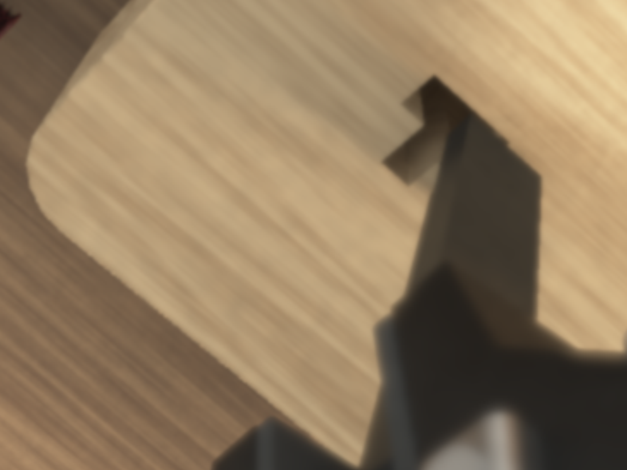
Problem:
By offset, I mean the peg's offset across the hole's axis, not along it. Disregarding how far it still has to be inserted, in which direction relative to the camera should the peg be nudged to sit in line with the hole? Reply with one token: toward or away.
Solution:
toward

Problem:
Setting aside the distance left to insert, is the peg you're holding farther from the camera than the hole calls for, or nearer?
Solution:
Farther

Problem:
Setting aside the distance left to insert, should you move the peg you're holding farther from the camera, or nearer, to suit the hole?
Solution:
Nearer

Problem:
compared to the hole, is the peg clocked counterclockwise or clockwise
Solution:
counterclockwise

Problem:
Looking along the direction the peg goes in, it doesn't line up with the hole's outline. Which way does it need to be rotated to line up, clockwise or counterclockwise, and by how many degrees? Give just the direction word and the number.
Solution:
clockwise 3

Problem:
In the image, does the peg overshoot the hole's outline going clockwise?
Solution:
No.

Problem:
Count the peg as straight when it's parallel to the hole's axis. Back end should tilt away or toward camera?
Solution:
away

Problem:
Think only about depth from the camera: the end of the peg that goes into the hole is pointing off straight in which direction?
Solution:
Away from the camera

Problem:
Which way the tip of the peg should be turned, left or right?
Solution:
It should be turned to the left.

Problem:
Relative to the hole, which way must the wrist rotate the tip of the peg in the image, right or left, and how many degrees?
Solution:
Left, 8 degrees

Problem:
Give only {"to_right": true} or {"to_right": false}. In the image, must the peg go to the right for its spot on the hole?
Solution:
{"to_right": false}
